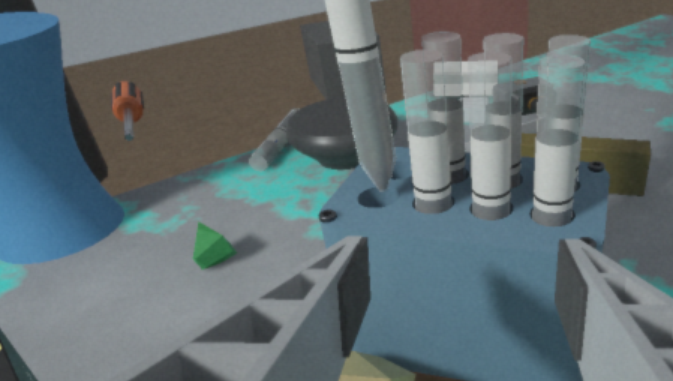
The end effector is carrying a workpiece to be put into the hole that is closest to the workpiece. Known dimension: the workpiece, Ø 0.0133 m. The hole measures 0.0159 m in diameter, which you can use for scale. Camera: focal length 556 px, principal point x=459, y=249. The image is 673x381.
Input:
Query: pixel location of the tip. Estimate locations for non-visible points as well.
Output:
x=383, y=189
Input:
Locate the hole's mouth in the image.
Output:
x=378, y=196
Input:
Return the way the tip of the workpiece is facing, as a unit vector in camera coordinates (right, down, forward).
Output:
[0.10, 0.83, 0.55]
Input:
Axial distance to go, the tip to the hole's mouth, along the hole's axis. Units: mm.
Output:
3.8 mm
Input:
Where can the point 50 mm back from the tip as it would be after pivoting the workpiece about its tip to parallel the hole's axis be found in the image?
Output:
x=364, y=52
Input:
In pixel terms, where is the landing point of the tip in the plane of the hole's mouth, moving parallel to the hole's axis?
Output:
x=384, y=198
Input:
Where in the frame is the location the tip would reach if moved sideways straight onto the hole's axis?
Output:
x=377, y=188
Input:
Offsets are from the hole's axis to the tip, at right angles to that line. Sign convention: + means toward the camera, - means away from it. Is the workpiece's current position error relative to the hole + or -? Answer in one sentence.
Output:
The error is +.
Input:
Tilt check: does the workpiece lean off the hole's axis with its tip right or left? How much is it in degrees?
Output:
Right, 3°
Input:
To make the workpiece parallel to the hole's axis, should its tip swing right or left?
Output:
Left
